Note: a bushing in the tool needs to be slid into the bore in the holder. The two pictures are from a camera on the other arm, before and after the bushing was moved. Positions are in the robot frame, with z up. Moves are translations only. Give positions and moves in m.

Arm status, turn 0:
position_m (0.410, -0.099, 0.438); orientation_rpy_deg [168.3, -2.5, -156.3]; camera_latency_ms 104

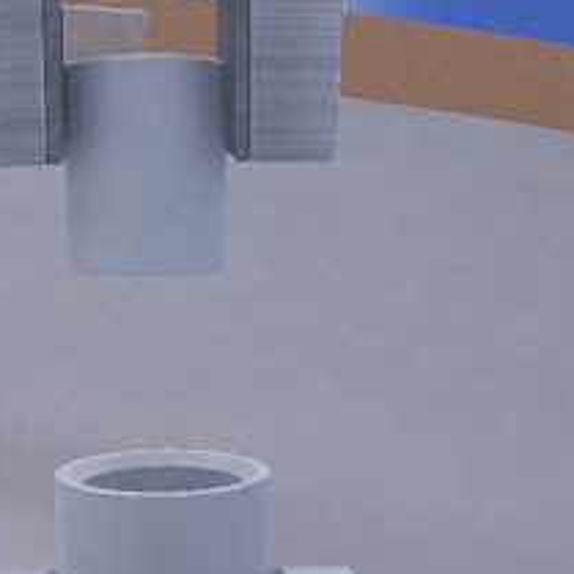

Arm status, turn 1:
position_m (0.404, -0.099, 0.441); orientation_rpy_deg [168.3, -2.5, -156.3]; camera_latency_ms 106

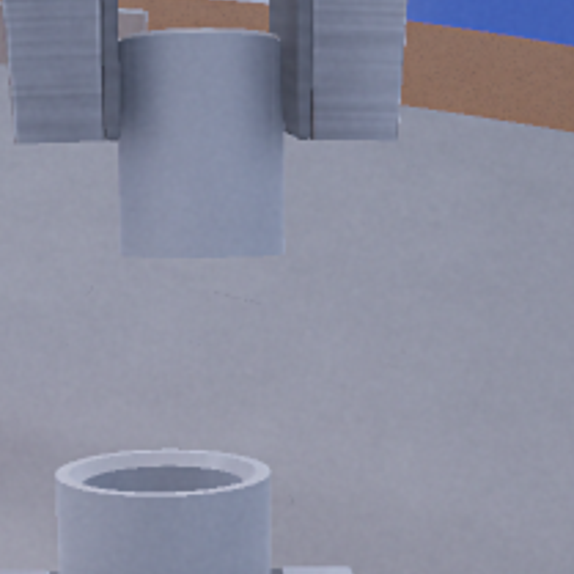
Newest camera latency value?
106 ms
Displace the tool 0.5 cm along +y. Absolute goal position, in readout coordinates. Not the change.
(0.404, -0.094, 0.441)
